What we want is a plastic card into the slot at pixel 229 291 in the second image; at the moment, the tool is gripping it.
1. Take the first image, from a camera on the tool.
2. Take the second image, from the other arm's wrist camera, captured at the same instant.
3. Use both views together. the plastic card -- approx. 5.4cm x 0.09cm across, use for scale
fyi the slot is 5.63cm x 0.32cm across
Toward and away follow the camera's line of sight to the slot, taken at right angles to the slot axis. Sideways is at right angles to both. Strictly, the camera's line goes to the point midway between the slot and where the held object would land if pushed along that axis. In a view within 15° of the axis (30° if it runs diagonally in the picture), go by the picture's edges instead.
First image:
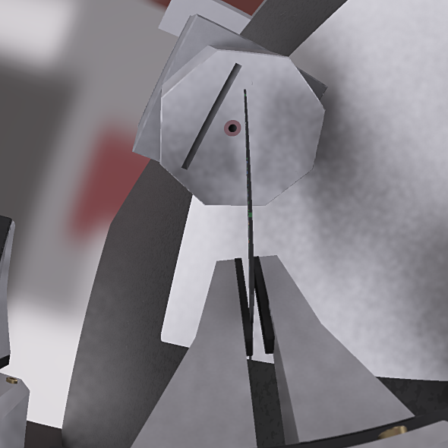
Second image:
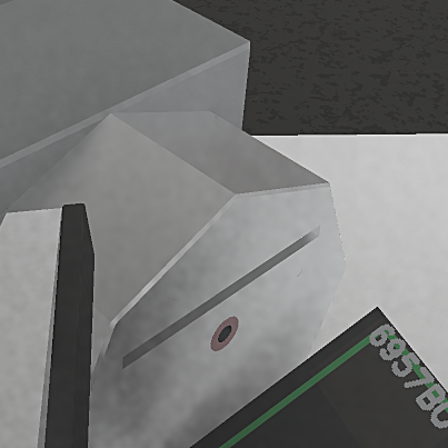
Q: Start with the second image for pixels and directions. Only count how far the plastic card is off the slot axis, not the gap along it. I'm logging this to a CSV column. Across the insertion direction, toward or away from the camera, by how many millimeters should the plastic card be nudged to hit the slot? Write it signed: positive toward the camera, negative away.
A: 12.7
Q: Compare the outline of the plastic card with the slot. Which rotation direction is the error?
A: Counterclockwise
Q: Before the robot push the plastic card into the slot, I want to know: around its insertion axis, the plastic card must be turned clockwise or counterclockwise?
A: Clockwise
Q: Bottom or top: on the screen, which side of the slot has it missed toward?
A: bottom
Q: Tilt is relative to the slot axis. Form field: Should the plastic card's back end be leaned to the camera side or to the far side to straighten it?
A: The back end should be leaned 13.2° to the far side.
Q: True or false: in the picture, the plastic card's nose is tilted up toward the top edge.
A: True
